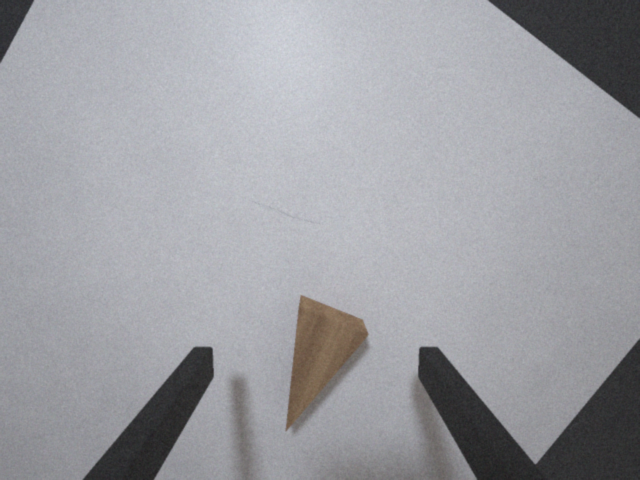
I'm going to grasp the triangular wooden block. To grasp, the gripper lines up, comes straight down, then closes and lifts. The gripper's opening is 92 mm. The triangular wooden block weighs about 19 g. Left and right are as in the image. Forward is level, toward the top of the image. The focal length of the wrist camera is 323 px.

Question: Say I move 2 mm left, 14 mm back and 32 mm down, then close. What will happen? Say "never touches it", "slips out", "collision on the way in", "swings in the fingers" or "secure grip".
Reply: secure grip

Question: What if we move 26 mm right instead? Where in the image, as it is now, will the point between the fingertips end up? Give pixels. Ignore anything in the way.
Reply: [373, 360]

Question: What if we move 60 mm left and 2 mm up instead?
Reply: [181, 363]
